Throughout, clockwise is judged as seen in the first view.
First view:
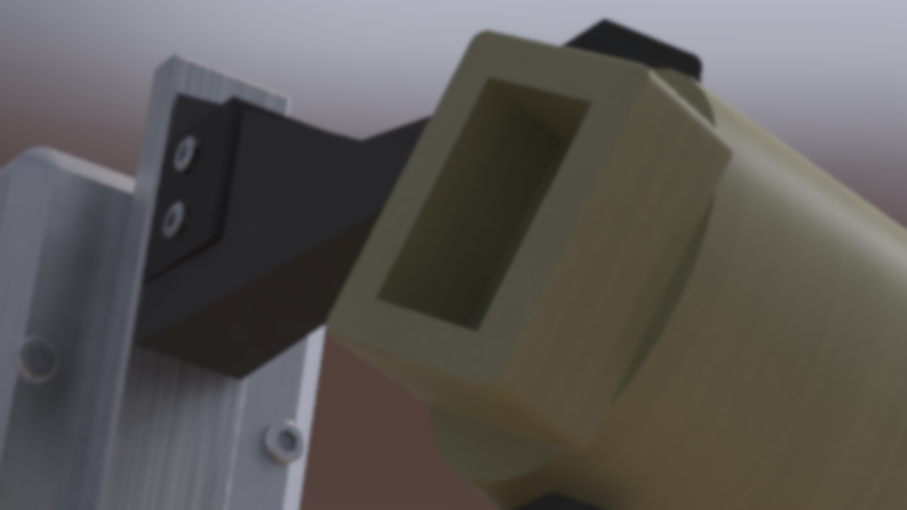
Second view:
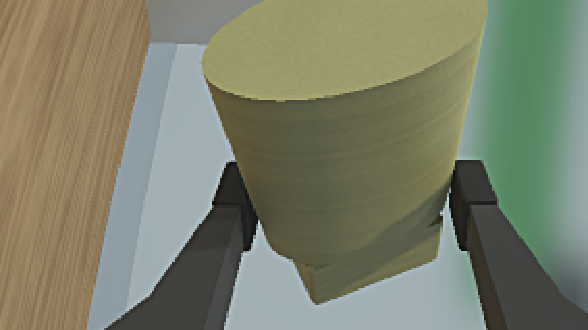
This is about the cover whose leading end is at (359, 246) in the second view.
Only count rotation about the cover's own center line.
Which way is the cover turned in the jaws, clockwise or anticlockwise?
Clockwise

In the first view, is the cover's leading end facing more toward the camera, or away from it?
Toward

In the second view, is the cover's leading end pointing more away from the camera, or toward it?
Away
